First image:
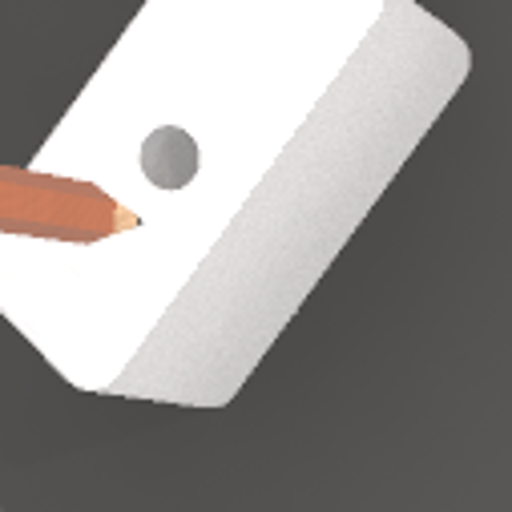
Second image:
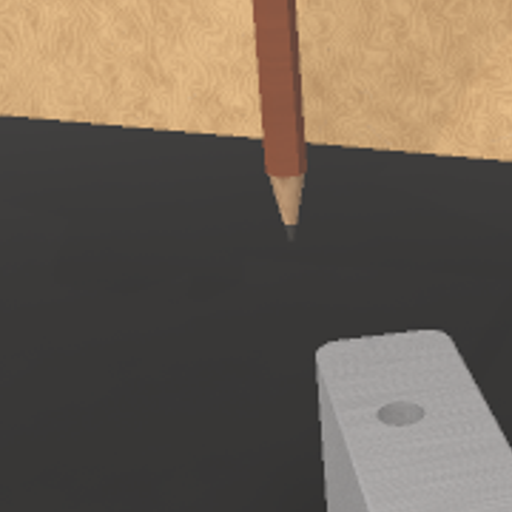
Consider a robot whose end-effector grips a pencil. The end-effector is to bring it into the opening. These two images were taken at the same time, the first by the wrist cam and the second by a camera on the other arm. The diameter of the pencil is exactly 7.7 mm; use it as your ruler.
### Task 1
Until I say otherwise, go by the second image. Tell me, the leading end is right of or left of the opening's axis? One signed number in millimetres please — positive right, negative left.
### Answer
-19
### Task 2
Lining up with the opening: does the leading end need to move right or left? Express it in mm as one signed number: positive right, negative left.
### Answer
19
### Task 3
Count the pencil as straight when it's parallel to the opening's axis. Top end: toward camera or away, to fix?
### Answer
toward
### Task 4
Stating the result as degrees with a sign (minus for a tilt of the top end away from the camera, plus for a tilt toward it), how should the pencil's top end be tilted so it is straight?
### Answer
+5°
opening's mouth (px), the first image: (169, 157)
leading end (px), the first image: (141, 222)
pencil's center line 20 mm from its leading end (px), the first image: (65, 209)
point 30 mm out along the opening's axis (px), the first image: (85, 124)
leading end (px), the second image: (291, 240)
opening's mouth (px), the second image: (400, 413)
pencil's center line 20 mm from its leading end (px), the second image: (284, 138)
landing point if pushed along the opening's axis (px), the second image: (305, 419)
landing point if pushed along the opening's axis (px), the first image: (253, 257)
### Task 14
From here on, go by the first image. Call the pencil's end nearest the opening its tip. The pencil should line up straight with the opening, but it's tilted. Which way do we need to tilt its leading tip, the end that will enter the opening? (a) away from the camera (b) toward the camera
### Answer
a
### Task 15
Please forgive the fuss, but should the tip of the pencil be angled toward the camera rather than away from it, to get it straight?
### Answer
No
